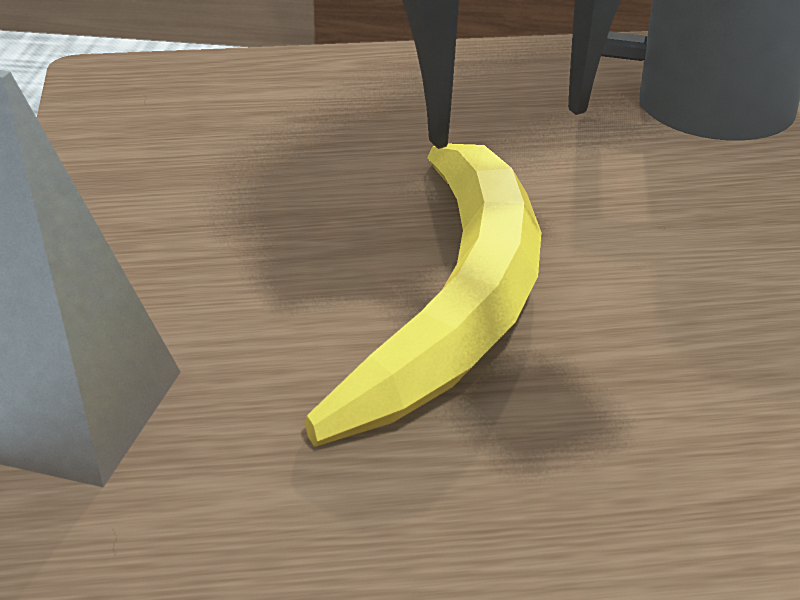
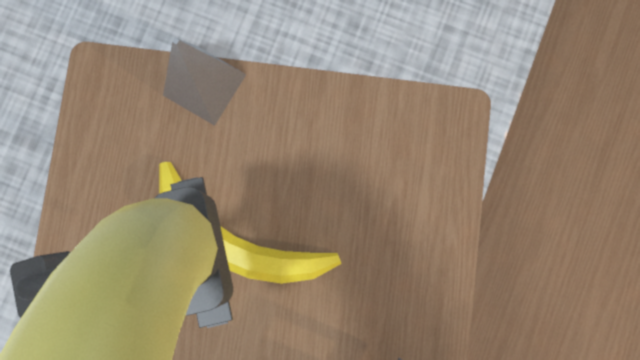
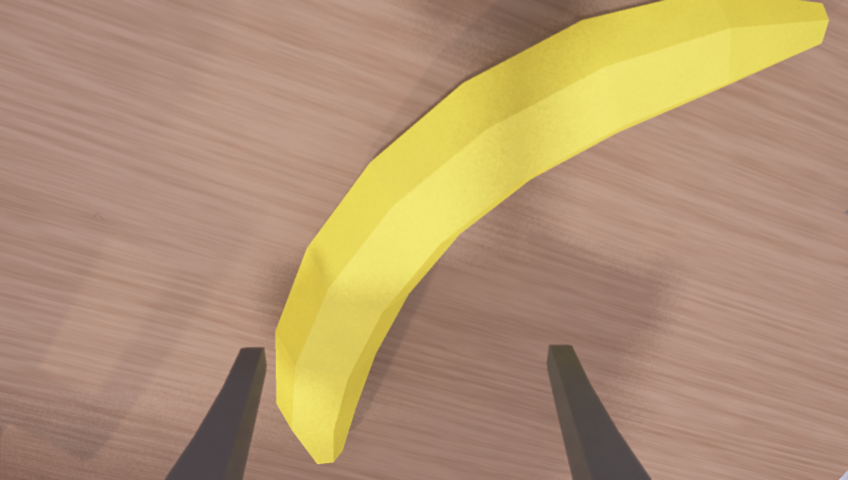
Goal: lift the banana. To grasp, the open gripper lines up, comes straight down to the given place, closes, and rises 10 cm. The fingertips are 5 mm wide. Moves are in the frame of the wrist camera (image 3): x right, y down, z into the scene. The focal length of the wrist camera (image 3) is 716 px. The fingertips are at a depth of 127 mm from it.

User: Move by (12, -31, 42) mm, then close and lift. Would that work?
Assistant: No

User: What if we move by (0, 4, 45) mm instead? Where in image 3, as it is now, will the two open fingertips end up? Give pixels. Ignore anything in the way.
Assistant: (307, 342) and (515, 340)
